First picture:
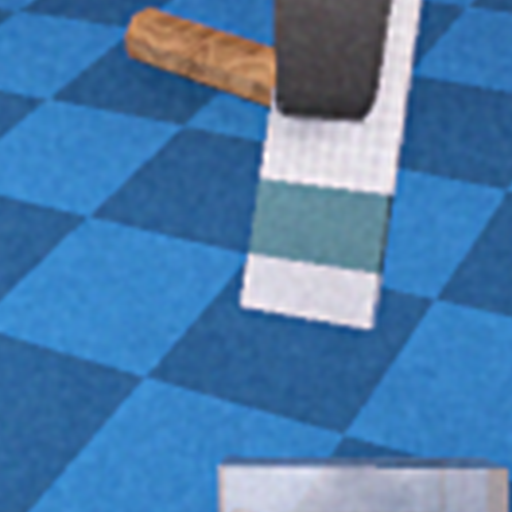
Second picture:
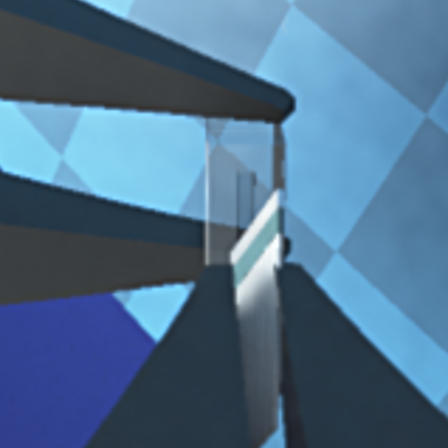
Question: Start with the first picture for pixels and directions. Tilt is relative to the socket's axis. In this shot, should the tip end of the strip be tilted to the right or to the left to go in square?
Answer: It should be tilted to the right.
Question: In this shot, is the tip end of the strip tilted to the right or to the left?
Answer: It's tilted to the left.
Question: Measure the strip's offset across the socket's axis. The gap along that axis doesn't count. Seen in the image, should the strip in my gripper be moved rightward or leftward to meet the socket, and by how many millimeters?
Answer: Rightward, 4.2 mm
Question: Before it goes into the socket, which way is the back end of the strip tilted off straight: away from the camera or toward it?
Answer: The back end is tilted 4.7° toward the camera.
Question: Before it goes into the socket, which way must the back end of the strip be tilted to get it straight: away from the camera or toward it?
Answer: The back end must be tilted 4.7° away from the camera.
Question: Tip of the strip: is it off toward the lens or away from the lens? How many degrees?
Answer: Away from the lens, 4.7°
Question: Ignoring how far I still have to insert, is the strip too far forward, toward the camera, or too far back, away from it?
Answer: It's too far back.
